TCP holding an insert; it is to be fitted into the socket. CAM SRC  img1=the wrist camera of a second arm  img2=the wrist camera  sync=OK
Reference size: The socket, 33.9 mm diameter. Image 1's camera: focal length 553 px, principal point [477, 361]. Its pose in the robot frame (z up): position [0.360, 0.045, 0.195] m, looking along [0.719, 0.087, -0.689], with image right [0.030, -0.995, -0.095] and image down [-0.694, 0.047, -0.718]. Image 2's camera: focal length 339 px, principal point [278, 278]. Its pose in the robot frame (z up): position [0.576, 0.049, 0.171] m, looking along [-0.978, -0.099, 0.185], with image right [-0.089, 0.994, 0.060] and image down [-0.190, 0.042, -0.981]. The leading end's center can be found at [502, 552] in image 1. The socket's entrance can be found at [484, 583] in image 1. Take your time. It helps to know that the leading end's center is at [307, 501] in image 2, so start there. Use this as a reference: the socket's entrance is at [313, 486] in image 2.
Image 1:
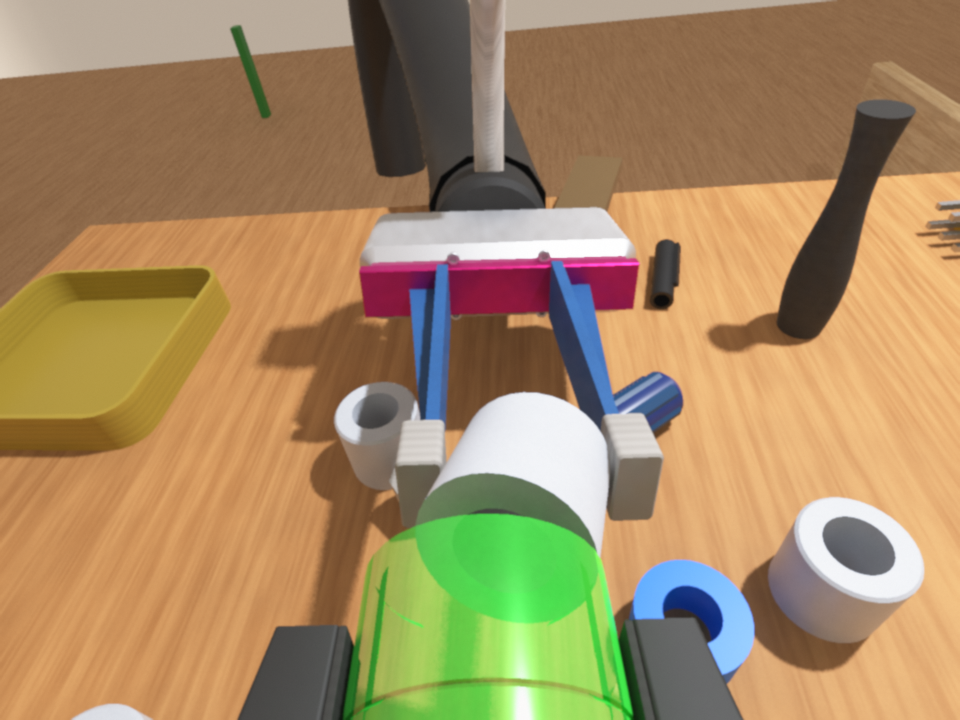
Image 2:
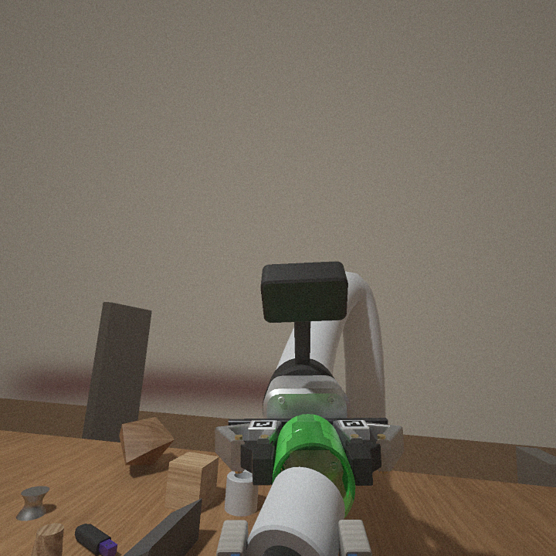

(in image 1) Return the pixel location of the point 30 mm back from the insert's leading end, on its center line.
[534, 460]
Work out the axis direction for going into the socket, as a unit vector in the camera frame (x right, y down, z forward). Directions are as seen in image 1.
[0.01, 0.64, -0.77]
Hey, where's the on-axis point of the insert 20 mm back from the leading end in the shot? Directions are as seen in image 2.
[295, 541]
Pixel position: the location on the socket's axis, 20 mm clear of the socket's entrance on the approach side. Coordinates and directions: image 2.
[316, 510]
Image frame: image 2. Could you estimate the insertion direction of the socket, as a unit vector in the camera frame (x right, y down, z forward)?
[0.04, 0.12, 0.99]
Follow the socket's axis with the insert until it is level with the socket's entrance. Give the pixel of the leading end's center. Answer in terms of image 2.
[306, 493]
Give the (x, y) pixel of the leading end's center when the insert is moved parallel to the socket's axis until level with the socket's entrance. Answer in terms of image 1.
[505, 592]
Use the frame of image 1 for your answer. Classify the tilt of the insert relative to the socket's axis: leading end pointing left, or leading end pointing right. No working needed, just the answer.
left
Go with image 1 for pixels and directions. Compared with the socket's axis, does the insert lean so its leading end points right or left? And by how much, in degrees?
left, 16.0°
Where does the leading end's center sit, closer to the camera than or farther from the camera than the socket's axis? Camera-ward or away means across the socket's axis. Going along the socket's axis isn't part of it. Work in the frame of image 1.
farther
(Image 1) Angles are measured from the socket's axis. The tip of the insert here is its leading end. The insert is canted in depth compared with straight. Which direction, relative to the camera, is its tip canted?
Toward the camera
